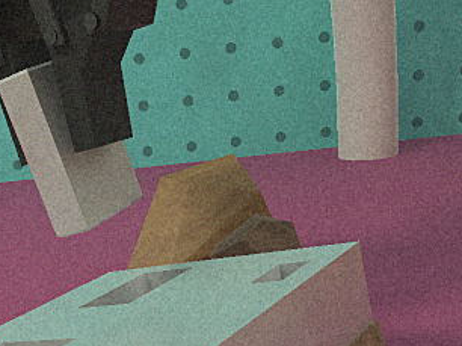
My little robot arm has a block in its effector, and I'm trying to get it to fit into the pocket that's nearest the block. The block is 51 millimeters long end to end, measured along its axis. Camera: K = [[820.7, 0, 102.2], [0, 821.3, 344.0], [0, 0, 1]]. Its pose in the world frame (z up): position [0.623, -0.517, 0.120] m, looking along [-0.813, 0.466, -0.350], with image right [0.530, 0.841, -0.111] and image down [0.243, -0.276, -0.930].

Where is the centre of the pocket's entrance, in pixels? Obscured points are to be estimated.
(136, 287)

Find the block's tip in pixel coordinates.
(102, 217)

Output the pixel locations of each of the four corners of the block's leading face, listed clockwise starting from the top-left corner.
(61, 237), (114, 205), (140, 198), (88, 230)

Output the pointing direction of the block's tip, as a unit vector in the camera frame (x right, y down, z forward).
[0.35, 0.89, 0.28]

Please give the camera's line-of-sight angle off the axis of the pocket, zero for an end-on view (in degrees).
79.0

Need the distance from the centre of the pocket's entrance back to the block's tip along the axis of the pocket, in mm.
25.9

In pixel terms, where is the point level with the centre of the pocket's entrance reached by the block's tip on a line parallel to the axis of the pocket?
(121, 293)

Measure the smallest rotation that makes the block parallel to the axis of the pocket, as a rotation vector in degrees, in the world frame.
[-7, 1, -1]

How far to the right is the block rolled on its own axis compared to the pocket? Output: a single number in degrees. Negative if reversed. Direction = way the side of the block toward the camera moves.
0.0

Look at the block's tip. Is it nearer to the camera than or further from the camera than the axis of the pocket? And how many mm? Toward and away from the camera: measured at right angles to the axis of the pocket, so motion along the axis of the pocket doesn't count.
Can't tell exactly from this view: probably between 9.0 mm nearer and 2.0 mm further. A closer look or another angle would help.

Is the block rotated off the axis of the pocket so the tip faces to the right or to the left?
Right

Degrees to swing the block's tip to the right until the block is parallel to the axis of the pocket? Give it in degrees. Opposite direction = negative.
-6.4

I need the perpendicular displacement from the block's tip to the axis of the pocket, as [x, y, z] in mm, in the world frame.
[-0.4, 6.7, 0.4]

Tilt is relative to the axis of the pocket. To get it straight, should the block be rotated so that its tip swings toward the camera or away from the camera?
Toward the camera

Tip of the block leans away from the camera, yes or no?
Yes

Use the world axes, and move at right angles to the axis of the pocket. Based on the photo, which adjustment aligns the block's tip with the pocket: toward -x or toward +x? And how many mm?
0.4 mm -x

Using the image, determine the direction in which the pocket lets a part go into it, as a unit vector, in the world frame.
[0.16, 0.07, -0.99]
